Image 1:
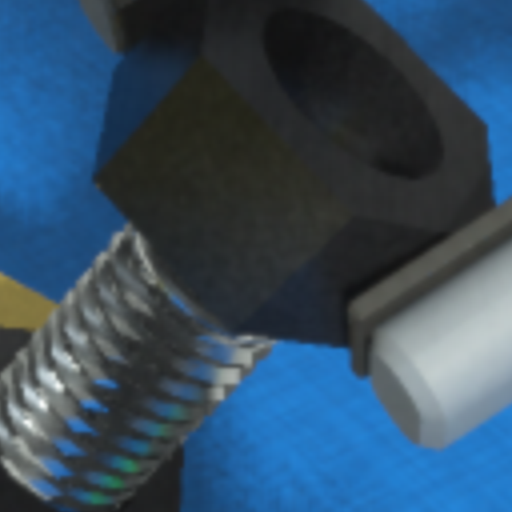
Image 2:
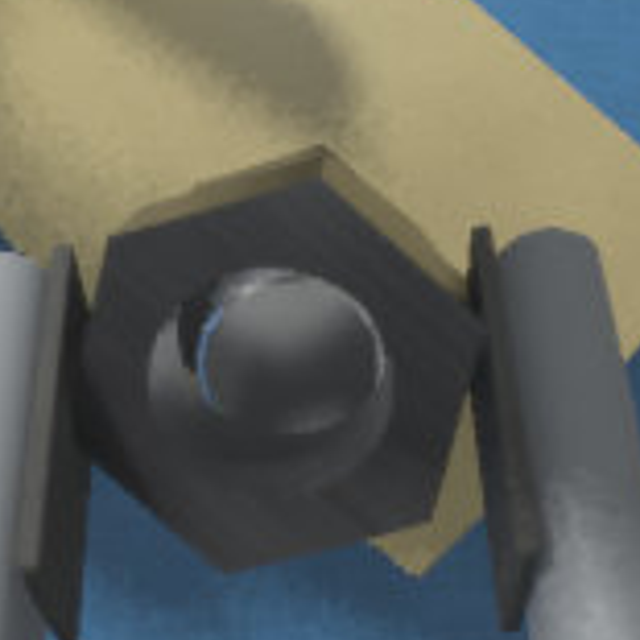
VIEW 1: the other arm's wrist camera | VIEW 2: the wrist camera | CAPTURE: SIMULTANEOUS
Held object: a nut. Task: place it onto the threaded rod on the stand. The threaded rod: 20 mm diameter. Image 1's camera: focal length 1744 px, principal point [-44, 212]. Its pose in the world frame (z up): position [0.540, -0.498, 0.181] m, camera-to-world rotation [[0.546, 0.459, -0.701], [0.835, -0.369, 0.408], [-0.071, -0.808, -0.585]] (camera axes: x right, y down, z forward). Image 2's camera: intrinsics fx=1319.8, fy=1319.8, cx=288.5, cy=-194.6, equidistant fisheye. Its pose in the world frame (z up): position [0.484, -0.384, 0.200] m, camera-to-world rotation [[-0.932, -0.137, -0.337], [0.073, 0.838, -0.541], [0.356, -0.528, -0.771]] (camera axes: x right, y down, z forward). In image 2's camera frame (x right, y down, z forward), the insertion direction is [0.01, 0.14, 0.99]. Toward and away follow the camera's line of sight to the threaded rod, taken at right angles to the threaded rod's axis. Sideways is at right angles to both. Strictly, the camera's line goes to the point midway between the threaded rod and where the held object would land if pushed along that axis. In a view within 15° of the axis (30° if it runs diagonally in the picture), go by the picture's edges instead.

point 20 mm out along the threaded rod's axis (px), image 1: [341, 127]
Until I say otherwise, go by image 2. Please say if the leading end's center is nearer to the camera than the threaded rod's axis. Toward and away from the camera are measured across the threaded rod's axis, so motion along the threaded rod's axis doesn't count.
yes
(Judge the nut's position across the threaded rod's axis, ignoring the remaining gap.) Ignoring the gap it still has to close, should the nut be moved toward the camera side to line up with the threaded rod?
No
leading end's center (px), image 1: [239, 209]
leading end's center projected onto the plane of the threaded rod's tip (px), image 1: [185, 270]
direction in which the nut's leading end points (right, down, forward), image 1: [-0.51, 0.62, 0.60]
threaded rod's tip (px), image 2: [290, 366]
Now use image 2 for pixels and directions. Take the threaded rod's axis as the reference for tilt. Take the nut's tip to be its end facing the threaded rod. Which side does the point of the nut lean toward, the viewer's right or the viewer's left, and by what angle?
The viewer's right, 3°
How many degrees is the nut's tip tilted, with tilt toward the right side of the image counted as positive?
3°
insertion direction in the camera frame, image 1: [-0.49, 0.66, 0.57]
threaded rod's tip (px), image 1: [220, 262]
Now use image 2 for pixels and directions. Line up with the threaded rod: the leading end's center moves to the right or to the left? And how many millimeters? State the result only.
right, 1 mm
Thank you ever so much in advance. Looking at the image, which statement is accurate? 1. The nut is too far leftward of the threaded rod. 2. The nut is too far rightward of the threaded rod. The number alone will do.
1
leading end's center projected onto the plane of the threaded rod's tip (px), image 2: [285, 312]
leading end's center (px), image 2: [283, 335]
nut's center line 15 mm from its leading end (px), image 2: [272, 379]
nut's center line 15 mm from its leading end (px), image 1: [339, 106]
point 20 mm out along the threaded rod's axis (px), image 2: [287, 427]
